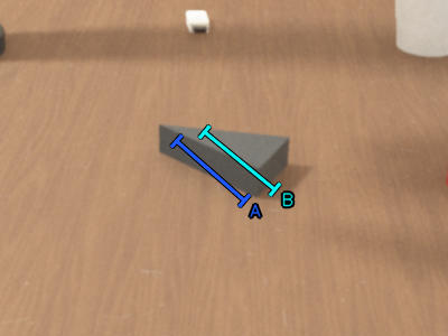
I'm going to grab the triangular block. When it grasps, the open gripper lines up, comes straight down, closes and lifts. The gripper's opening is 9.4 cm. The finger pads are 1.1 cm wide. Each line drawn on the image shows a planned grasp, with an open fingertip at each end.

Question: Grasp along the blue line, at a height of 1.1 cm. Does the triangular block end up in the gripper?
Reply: No.
